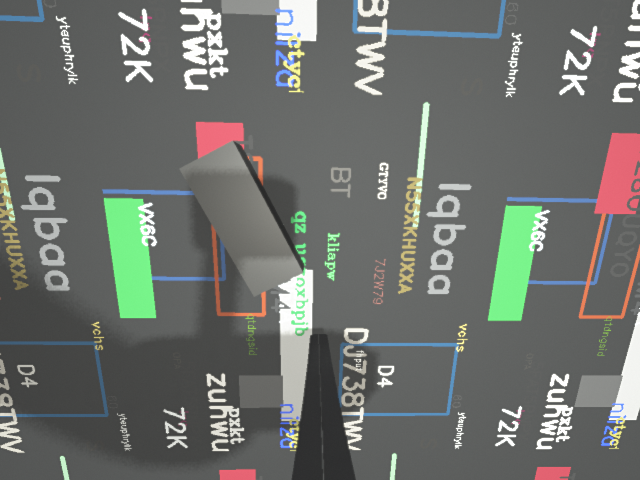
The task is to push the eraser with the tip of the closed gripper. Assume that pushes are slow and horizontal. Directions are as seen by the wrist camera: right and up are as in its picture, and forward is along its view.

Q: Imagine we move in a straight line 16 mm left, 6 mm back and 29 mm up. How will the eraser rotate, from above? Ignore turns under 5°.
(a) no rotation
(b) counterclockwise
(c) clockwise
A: a
